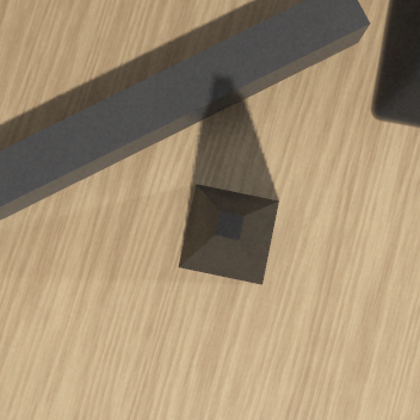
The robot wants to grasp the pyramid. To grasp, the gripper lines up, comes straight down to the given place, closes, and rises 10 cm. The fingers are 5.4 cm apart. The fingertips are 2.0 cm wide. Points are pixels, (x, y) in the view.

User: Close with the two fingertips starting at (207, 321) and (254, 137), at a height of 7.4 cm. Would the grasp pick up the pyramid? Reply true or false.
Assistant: true
